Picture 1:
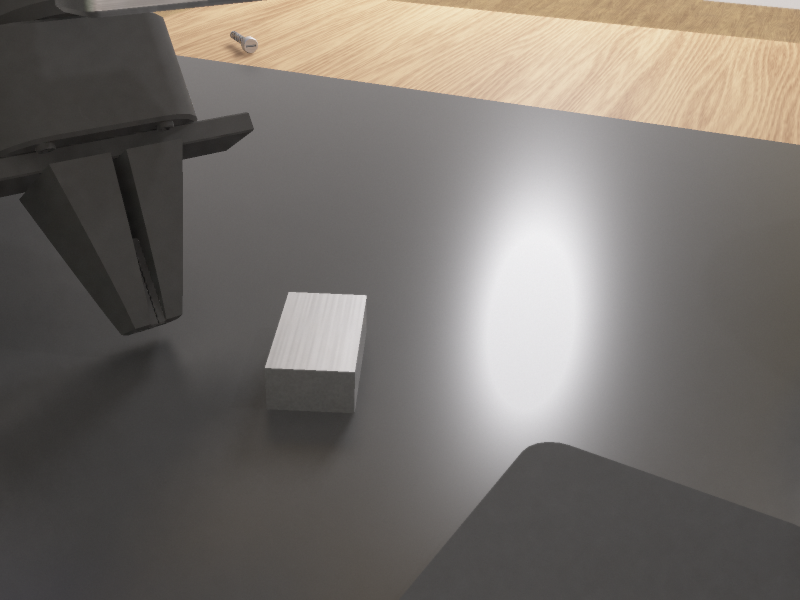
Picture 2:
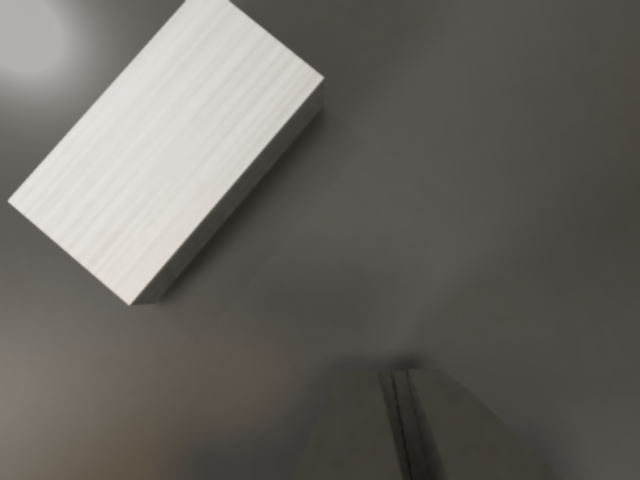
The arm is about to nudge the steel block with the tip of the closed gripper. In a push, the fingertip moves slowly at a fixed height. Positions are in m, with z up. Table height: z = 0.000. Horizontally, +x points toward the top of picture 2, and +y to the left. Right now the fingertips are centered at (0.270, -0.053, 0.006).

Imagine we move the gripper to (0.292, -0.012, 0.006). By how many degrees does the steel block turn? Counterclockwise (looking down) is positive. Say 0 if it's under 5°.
-31
